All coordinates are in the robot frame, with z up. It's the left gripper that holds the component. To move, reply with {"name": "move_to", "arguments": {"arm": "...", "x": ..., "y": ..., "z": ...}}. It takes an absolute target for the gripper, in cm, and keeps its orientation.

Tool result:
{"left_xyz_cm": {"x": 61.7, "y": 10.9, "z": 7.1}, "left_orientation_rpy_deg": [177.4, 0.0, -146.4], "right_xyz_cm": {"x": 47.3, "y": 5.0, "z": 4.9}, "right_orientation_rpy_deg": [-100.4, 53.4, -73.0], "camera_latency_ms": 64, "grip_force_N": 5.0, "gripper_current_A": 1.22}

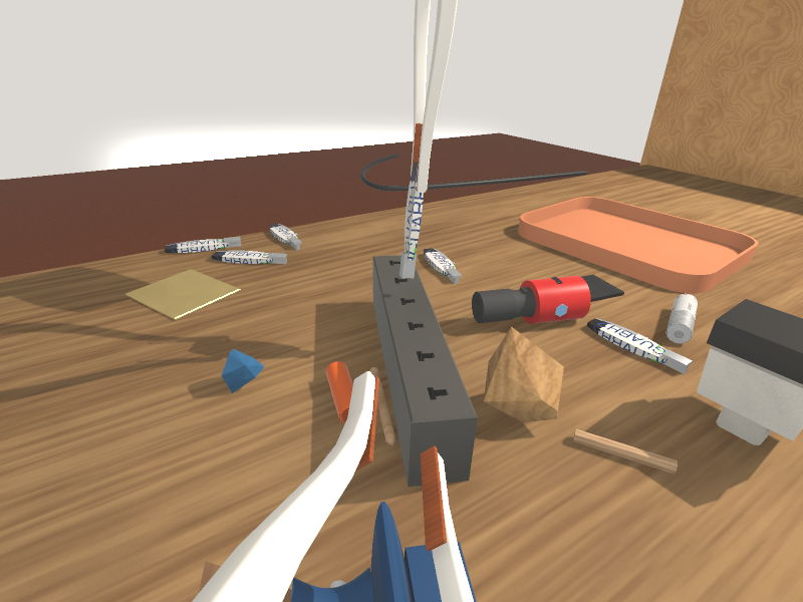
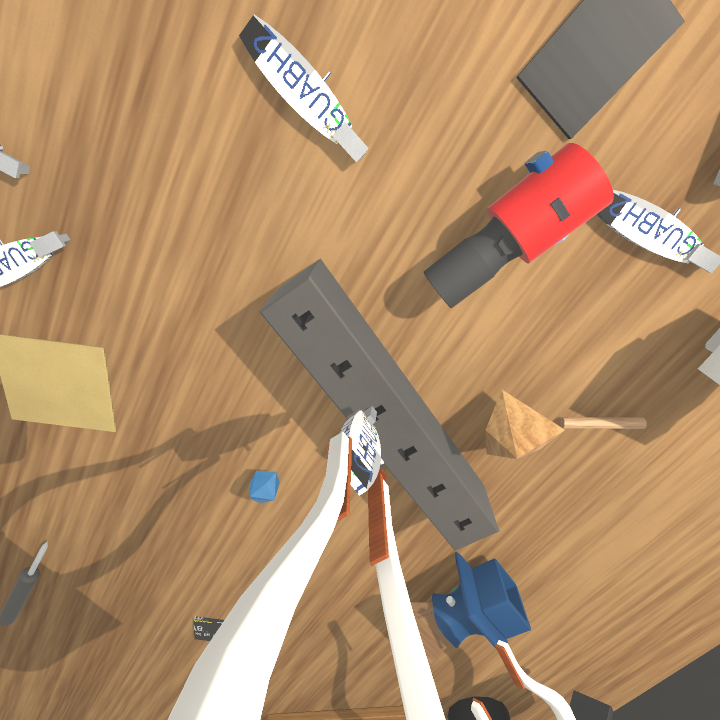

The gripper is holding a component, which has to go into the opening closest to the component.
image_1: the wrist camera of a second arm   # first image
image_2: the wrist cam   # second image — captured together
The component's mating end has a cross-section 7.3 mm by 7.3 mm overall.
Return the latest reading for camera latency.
64 ms
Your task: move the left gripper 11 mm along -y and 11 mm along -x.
{"name": "move_to", "arguments": {"arm": "left", "x": 60.6, "y": 9.8, "z": 7.1}}
